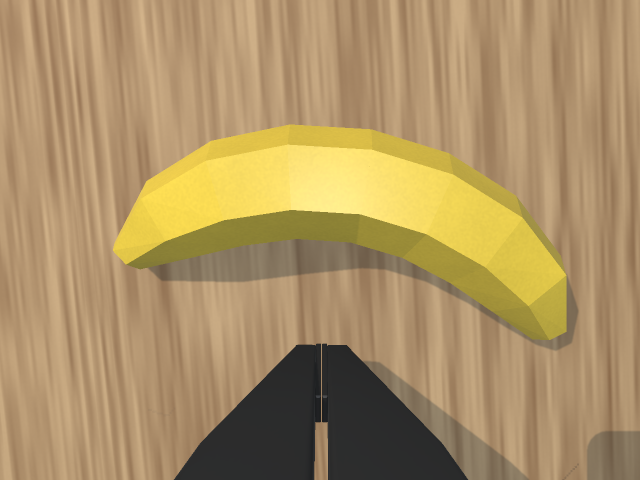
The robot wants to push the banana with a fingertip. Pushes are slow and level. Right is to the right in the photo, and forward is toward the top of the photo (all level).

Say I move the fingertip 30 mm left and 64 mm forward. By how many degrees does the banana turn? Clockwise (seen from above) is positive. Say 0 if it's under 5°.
35

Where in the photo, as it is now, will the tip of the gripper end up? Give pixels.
(203, 109)

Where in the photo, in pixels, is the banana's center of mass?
(355, 213)

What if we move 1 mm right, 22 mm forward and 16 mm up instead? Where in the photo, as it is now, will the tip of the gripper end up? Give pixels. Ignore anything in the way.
(328, 284)

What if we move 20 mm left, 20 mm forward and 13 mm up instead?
(234, 288)

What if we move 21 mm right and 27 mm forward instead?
(403, 254)
